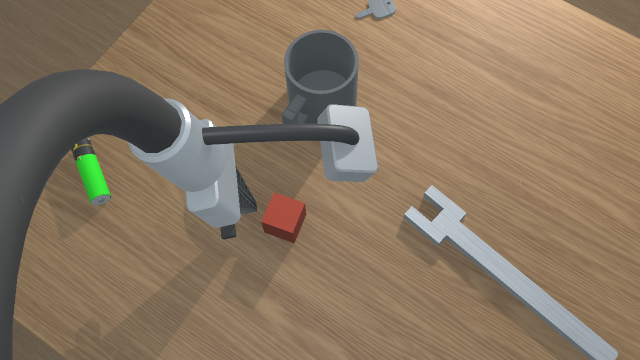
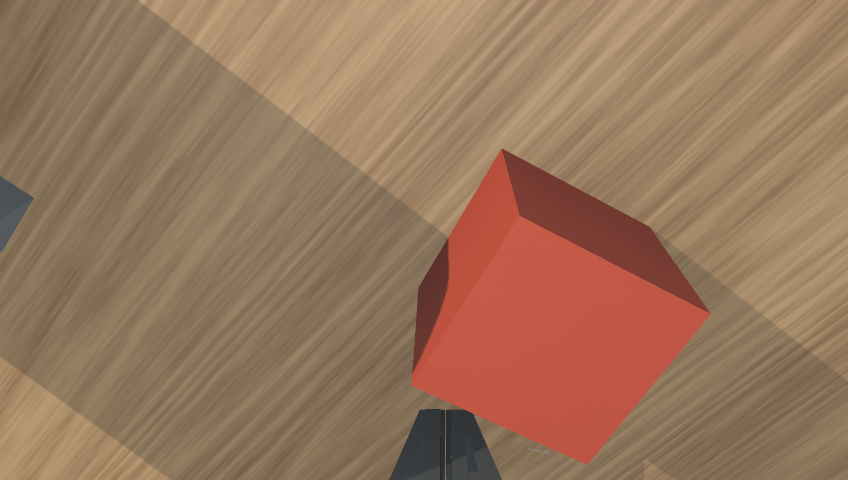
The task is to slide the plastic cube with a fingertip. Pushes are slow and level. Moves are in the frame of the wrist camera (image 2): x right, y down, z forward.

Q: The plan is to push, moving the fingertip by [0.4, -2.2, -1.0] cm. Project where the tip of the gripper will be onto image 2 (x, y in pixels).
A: [469, 324]

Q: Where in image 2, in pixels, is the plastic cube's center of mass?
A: [542, 298]

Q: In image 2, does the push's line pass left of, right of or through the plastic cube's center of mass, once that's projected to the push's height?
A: Left of it

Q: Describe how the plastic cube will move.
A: It slides, and turns clockwise by about 5° (seen from above).
